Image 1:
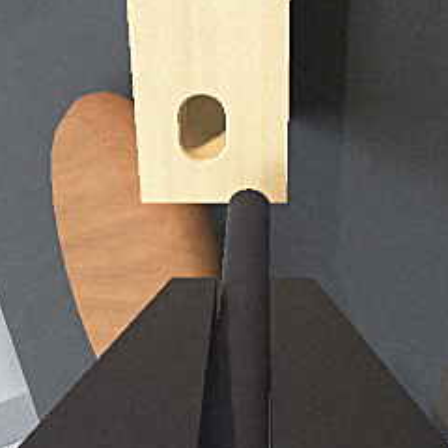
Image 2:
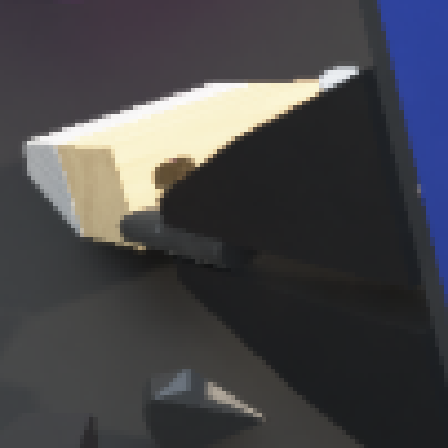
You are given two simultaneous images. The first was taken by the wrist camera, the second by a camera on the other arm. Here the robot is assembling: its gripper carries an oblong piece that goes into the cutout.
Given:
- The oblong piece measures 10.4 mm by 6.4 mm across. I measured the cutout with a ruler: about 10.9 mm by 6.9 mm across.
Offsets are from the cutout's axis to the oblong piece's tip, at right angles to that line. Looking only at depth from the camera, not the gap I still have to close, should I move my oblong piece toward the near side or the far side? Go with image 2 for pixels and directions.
Toward the far side.
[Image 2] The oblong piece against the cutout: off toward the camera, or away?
toward the camera
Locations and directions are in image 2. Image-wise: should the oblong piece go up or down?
Up
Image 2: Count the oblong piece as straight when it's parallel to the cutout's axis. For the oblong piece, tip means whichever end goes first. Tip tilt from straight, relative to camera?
3° away from the camera.
